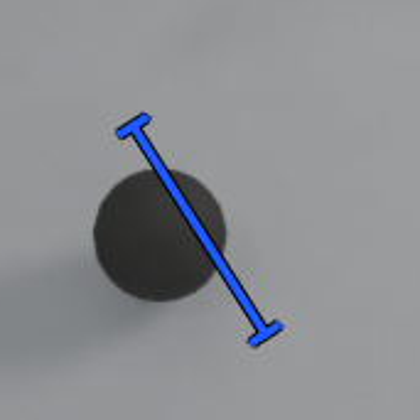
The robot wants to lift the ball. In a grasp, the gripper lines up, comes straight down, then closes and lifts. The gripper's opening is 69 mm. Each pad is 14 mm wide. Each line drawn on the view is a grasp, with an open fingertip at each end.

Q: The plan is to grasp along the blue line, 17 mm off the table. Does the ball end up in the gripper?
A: Yes
